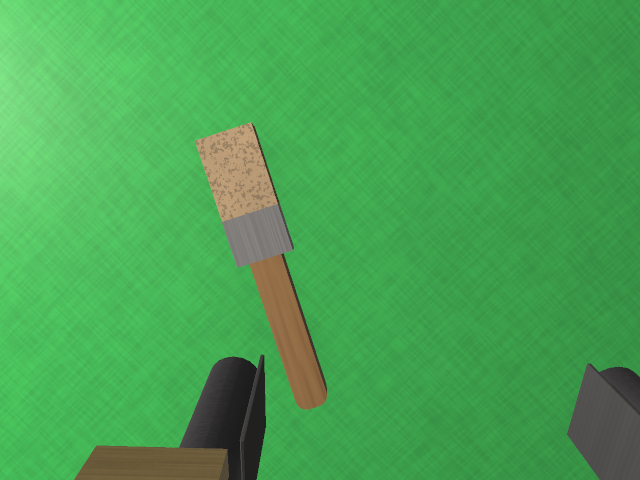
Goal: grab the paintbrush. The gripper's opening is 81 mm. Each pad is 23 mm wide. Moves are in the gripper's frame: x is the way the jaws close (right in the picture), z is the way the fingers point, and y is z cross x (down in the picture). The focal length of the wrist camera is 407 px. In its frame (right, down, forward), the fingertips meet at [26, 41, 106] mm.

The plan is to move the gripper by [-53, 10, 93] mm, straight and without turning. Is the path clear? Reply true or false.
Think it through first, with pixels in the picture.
Path of the gripper's tip: [420, 395] to [264, 277]
Height above the table: 128 mm to 35 mm
Nothing is in the way.
Answer: true
